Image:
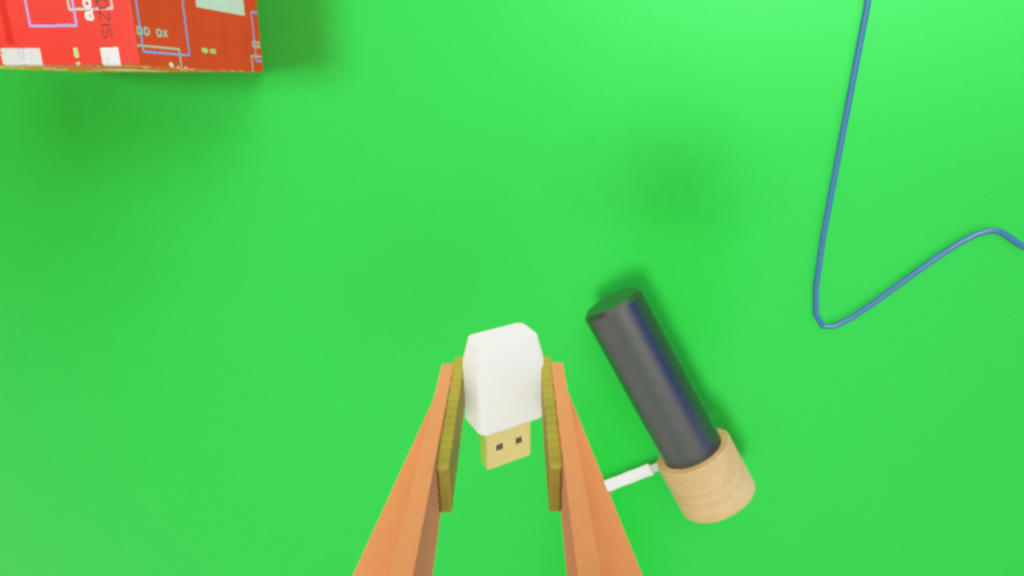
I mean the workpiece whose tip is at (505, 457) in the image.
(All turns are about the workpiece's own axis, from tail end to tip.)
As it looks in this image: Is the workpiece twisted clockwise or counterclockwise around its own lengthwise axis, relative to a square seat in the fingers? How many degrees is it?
Counterclockwise, 29°

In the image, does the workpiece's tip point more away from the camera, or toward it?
Away

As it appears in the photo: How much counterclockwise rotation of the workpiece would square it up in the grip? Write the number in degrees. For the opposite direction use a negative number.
-29

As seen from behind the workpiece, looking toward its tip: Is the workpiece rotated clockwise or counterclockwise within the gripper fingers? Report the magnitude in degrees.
Counterclockwise, 29°
